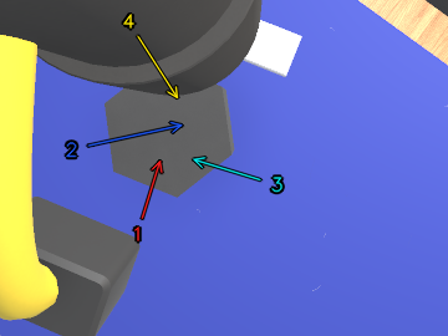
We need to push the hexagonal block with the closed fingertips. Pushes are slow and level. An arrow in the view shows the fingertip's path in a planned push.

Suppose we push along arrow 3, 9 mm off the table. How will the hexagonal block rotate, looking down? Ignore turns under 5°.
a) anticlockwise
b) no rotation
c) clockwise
c
